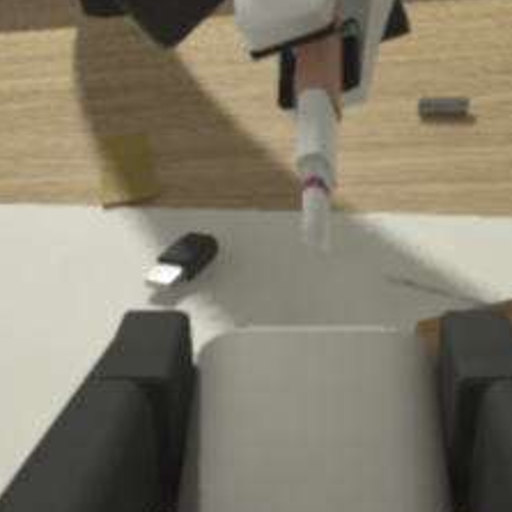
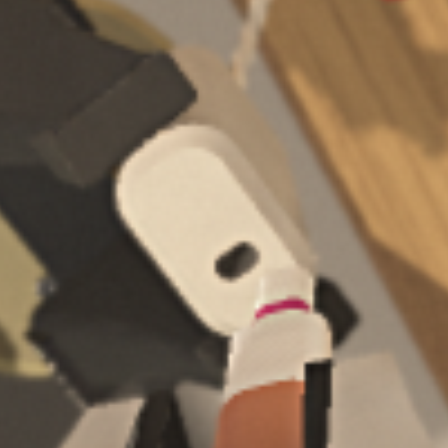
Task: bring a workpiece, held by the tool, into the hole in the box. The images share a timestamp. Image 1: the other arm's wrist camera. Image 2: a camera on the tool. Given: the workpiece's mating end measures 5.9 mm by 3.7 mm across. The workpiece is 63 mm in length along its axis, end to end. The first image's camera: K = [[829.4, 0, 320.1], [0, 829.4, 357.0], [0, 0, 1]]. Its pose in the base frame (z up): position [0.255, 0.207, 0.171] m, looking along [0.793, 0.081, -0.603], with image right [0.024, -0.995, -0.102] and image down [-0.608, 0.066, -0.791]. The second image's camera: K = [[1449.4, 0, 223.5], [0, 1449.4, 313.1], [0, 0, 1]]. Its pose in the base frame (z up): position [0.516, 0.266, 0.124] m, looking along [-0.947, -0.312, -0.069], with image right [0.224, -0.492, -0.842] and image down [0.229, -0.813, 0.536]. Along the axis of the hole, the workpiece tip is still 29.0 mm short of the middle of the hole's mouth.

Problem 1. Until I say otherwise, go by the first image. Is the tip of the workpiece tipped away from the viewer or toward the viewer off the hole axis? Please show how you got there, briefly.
Tip at [315, 250]
30 mm back along its center line: [318, 119]
If it were straight, that would be at [316, 135]
The difference has a component of 17.3 px toward the viewer
At about 4.76 px/mm, that's 17.3 / 4.76 = 3.6 mm
Its tail end leans asin(3.6 / 30) = 7° that way, so its tip points away from the viewer
So: away
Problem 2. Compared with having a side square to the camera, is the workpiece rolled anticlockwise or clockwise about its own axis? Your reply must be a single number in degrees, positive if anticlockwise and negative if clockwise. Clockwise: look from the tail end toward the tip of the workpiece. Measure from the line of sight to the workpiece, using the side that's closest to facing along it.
-19
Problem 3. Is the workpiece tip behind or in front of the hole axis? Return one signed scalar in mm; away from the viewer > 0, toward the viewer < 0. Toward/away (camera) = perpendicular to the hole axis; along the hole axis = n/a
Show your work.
The first image: tip at [315, 250], hole at [345, 360]
The second image: tip at [286, 275], hole at [237, 261]
Let g be the gap along the axis, d the offset away from the first image's camera, and s the offset to the right in the first image
s ≈ -4.1 mm
In the first image it looks 17.5 mm out along the axis: 0.77 g - 0.63 d - 0.02 s = 17.5
In the second image it looks 5.1 mm across the axis (right is positive): 0.88 d + 0.48 s = 5.1
Solving: g = 29.2 mm, d = 8.0 mm
So: 8.0
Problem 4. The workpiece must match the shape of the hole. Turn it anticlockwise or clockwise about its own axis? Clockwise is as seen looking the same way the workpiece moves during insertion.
anticlockwise
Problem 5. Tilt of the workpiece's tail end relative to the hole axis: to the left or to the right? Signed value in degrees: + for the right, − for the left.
1
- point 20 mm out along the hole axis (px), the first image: [342, 252]
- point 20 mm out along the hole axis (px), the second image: [243, 315]
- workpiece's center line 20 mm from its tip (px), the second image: [280, 358]
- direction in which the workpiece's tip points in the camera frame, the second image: [0.07, -0.42, 0.91]
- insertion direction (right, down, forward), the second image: [-0.03, -0.34, 0.94]
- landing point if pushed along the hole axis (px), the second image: [270, 201]
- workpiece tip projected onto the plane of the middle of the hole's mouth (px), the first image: [315, 398]
